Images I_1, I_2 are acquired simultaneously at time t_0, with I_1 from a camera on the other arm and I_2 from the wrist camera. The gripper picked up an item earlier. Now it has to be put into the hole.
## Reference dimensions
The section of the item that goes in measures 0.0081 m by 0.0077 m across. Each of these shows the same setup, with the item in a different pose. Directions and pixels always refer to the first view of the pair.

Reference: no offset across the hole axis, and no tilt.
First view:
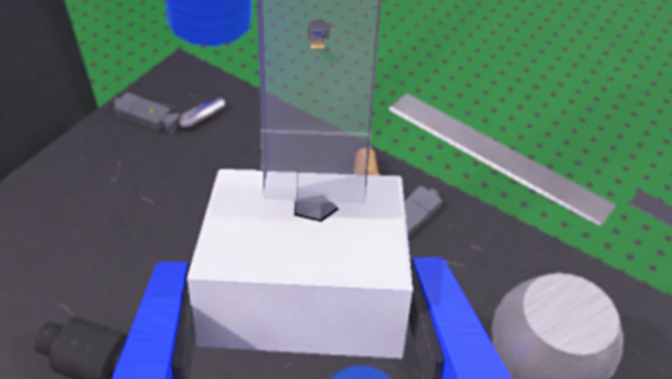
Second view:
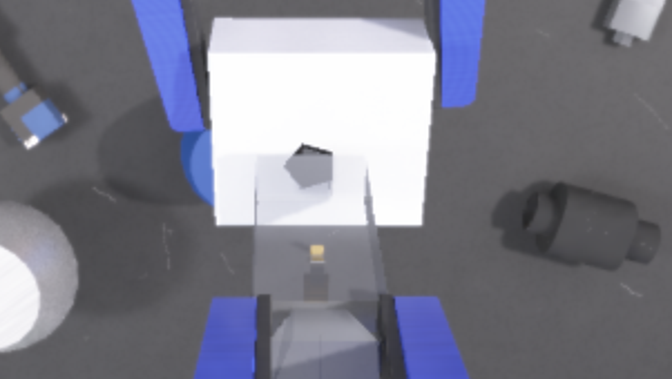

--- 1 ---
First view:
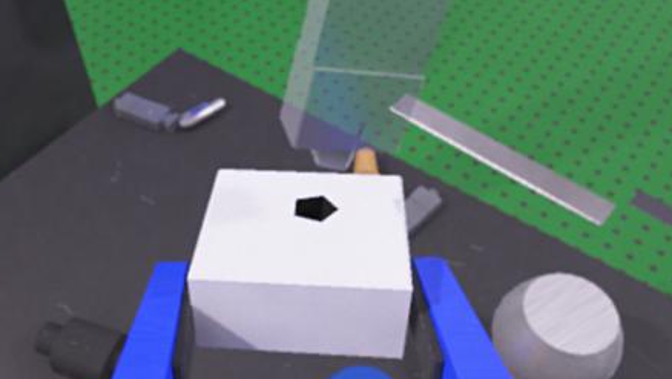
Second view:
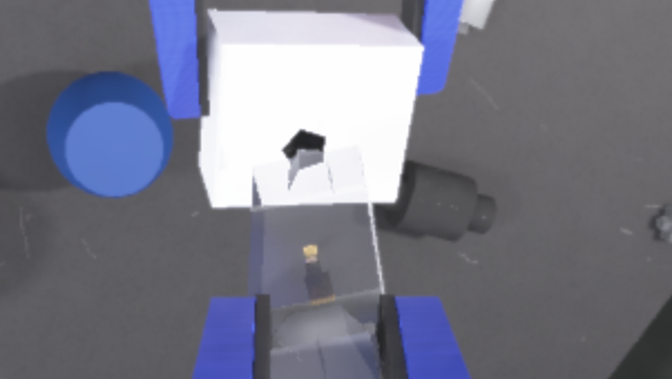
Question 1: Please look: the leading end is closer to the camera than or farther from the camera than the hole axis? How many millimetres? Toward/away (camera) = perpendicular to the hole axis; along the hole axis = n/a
Closer, 4.2 mm
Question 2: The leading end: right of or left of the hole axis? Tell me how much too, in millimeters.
Right, 2.8 mm
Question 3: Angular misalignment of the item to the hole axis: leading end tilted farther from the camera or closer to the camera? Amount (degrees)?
Farther, 1 degree
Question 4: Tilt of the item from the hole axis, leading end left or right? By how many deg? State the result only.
Left, 12 degrees
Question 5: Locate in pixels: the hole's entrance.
[314, 208]
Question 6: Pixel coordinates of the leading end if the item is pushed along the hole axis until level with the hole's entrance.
[328, 221]
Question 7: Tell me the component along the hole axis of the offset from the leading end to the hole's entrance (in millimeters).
14.3 mm
